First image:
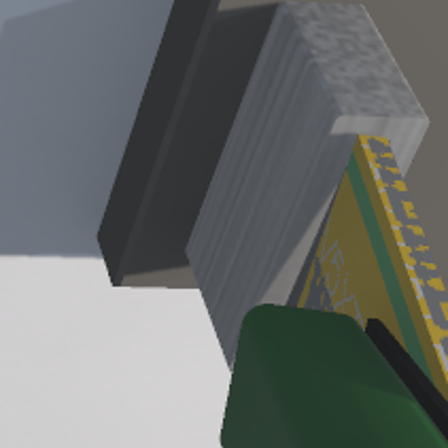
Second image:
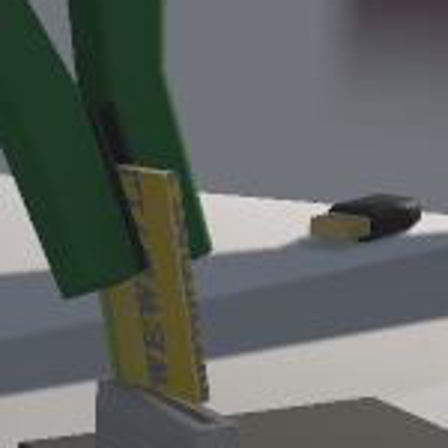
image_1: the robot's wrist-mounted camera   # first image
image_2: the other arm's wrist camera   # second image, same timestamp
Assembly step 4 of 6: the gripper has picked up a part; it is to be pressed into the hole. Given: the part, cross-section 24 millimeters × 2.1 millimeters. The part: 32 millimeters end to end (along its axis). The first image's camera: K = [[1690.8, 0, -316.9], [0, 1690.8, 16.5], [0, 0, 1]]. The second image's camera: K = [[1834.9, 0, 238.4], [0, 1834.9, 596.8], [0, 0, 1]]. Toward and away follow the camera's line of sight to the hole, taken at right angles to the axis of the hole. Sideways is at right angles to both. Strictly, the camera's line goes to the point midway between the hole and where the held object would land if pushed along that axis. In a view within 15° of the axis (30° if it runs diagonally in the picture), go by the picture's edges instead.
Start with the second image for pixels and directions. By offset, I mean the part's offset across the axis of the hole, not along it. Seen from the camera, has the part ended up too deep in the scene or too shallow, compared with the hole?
Too deep
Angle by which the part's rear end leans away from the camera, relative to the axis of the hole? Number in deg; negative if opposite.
-0.6
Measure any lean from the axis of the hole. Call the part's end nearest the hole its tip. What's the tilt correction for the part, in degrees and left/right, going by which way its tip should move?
10.8° left
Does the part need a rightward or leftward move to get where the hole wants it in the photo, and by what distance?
Rightward, 1 mm
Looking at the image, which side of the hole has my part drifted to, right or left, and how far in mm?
Left, 1 mm
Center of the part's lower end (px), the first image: [327, 256]
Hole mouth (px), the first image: [323, 254]
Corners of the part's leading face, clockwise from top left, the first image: [357, 132], [386, 136], [300, 369], [274, 366]
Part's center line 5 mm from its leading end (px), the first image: [340, 299]
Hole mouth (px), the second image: [166, 399]
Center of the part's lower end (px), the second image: [159, 388]
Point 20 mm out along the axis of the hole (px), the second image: [172, 262]
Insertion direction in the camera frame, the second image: [-0.06, 0.92, 0.38]
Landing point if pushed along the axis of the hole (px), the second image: [159, 398]
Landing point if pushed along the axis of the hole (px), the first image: [321, 244]
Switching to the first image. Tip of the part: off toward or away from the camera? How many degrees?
Away, 9.6°
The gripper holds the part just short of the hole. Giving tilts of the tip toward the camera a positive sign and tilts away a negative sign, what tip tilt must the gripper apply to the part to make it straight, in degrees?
+9.6°
